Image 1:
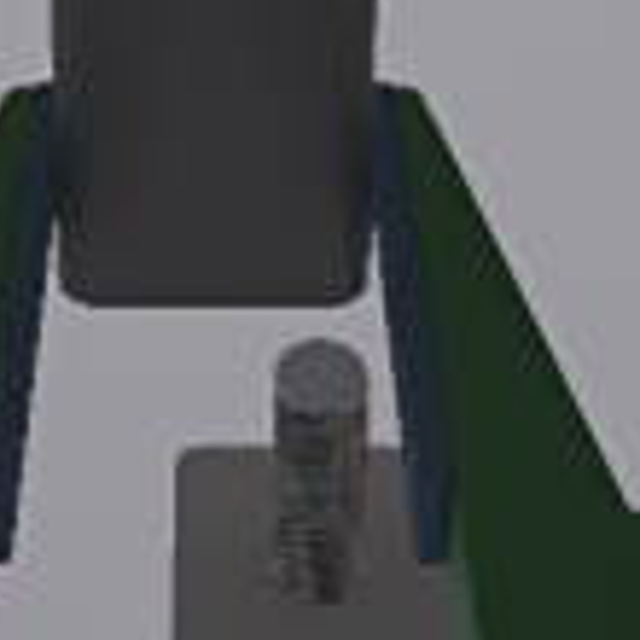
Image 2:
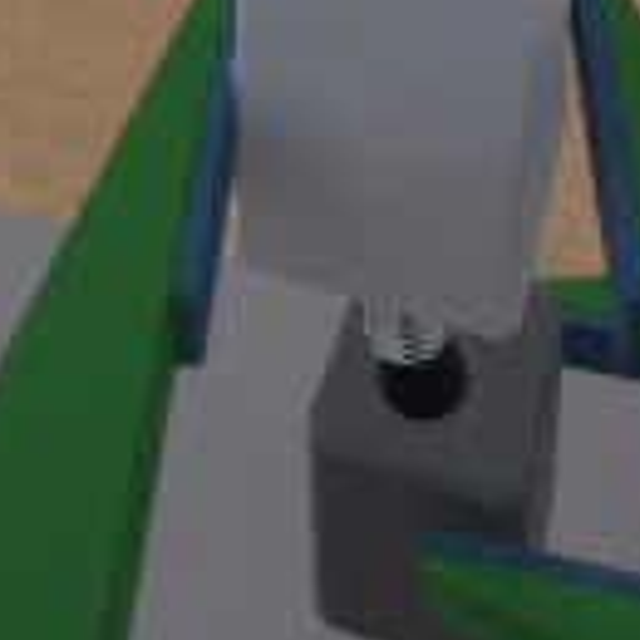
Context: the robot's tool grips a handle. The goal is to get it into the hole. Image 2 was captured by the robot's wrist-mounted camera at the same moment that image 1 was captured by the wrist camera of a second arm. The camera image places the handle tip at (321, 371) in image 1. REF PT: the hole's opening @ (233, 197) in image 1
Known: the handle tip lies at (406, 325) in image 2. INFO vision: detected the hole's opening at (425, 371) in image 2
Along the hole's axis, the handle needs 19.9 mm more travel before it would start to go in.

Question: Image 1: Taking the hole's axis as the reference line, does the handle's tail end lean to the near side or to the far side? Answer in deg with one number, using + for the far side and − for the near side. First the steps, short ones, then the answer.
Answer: Tip at (321, 371)
30 mm back along its center line: (318, 618)
If it were straight, that would be at (317, 614)
The difference has a component of 4.0 px to the near side
At about 8.91 px/mm, that's 4.0 / 8.91 = 0.4 mm
Its tail end leans asin(0.4 / 30) = 1° that way, so its tip points to the far side
So: -1
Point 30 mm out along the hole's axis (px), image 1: (232, 454)
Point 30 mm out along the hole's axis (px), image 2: (426, 195)
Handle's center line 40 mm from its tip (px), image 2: (412, 58)
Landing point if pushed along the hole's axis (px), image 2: (406, 442)
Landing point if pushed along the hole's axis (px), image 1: (324, 199)
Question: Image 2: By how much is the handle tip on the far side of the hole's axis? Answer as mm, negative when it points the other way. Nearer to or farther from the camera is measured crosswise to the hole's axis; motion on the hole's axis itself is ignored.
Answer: -8.6
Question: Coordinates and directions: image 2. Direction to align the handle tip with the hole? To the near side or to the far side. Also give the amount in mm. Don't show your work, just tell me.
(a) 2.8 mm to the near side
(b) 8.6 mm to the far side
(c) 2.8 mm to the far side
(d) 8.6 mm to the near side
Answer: b
